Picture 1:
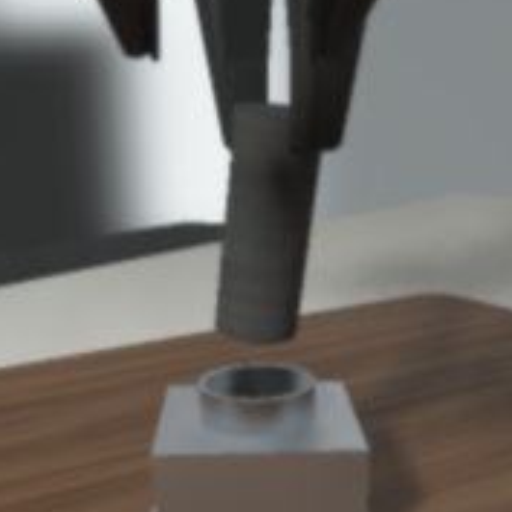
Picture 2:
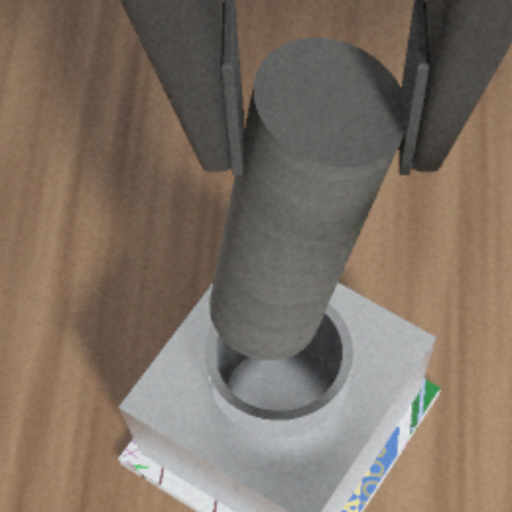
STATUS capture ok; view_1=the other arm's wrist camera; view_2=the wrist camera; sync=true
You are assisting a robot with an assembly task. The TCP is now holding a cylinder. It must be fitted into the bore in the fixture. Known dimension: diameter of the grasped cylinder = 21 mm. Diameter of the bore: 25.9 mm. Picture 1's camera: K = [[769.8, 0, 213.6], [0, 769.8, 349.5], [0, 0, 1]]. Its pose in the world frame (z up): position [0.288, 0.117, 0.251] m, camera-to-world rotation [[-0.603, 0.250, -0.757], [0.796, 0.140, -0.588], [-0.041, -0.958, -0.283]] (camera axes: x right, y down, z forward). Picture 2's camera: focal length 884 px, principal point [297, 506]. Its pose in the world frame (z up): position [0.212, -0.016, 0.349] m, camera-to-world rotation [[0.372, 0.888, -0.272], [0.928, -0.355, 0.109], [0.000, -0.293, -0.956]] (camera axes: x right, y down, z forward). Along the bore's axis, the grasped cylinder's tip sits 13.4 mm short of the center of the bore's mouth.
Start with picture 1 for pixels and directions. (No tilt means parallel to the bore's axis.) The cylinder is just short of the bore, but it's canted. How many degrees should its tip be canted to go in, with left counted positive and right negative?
-7°
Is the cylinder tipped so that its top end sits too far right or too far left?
right
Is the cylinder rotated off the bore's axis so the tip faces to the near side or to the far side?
Far side
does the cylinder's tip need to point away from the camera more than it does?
no
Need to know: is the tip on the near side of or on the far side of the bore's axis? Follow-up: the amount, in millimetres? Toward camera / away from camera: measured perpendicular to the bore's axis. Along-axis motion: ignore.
Far side, 3 mm
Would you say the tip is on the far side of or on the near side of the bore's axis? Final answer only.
Far side
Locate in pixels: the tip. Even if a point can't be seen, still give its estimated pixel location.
[255, 327]
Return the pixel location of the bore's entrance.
[256, 381]
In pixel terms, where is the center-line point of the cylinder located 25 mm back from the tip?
[266, 232]
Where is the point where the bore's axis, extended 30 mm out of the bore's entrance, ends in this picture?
[253, 265]
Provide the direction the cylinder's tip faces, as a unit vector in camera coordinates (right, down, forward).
[-0.08, 0.90, 0.43]
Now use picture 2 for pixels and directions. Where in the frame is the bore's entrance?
[279, 351]
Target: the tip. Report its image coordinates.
[264, 310]
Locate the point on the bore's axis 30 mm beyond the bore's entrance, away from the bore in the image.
[275, 270]
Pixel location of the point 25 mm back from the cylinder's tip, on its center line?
[290, 230]
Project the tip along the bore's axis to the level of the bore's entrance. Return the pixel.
[267, 343]
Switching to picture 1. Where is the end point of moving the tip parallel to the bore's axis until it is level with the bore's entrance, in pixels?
[256, 377]
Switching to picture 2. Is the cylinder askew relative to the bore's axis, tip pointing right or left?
Left
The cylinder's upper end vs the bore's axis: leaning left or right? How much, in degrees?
Right, 12°
